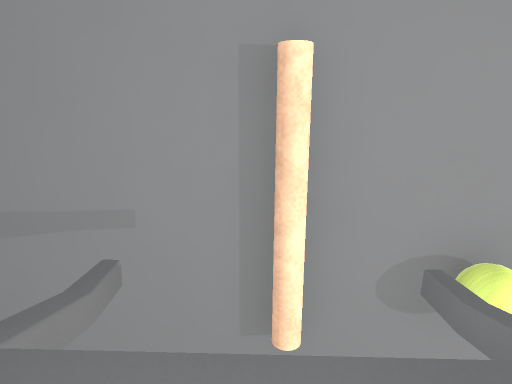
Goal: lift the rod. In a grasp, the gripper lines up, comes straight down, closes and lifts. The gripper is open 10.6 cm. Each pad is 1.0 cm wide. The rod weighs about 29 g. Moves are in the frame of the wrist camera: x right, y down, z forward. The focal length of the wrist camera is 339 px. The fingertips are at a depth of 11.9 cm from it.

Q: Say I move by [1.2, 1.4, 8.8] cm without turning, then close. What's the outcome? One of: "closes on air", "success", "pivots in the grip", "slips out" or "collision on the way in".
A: success

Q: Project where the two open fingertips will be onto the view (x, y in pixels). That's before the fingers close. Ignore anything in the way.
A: [198, 261] and [371, 266]

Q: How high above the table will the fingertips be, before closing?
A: 0.7 cm

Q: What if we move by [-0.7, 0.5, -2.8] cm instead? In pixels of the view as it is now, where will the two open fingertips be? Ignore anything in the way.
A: [54, 318] and [446, 328]

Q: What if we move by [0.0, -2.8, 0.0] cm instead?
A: [121, 191] and [422, 202]

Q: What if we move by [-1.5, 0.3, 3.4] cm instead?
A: [117, 262] and [352, 269]

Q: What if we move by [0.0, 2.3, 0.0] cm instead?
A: [121, 339] and [422, 346]

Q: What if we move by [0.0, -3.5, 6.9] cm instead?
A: [171, 180] and [361, 187]

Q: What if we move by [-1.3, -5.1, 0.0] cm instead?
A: [85, 127] and [386, 139]

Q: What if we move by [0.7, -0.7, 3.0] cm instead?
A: [164, 241] and [404, 249]
